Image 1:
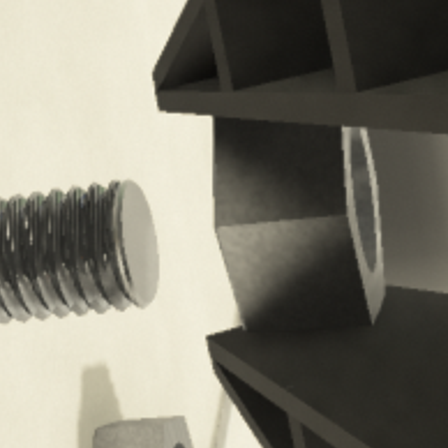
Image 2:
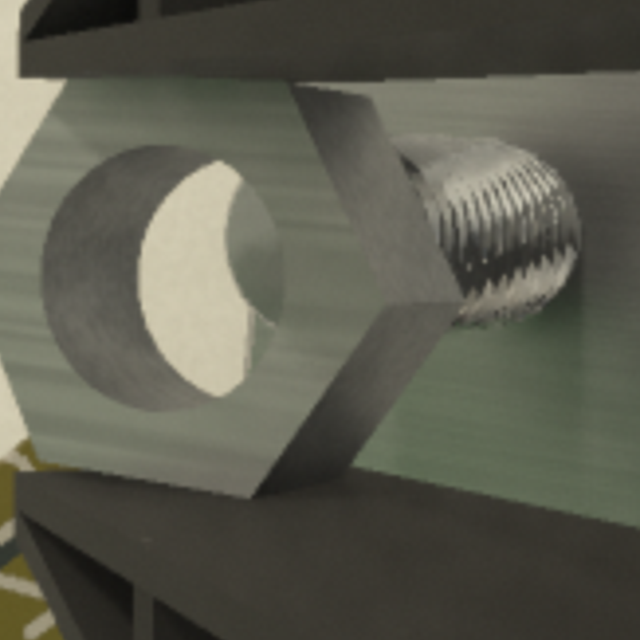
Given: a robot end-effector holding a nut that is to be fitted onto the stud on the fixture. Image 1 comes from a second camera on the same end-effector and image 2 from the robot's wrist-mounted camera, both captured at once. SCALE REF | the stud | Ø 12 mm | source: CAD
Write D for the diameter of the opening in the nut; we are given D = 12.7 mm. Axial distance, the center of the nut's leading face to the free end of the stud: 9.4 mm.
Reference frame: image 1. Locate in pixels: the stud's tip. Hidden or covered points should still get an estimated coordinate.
(141, 242)
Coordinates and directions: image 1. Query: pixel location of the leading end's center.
(240, 208)
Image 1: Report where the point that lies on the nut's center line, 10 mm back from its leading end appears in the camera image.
(360, 195)
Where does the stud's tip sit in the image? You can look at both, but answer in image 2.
(318, 238)
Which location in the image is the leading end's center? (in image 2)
(251, 279)
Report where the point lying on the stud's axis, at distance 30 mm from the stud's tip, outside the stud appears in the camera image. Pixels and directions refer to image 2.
(28, 248)
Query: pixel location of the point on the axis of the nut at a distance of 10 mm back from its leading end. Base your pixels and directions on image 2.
(159, 278)
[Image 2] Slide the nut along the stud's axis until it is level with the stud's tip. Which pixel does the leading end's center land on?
(328, 274)
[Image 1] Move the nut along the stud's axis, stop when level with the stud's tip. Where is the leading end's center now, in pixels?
(135, 222)
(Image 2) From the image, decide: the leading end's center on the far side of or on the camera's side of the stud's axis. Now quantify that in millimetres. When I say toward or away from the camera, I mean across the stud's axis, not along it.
0.5 mm to the camera's side
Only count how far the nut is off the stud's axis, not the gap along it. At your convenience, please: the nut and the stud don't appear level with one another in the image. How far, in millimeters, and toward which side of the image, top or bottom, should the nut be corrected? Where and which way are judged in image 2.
Toward the top, 2.0 mm
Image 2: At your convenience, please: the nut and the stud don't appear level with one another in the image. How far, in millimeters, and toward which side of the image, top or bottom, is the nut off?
Toward the bottom, 2.0 mm
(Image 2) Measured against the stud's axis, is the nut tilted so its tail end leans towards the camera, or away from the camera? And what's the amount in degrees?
1.1 degrees towards
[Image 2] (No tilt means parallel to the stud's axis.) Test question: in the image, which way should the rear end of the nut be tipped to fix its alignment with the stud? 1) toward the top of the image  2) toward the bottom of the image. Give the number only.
2
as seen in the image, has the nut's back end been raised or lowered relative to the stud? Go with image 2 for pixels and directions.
it's been raised.
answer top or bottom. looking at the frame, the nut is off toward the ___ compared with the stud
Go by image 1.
top
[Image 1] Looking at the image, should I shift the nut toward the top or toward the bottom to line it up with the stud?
Shift it toward the bottom of the image.
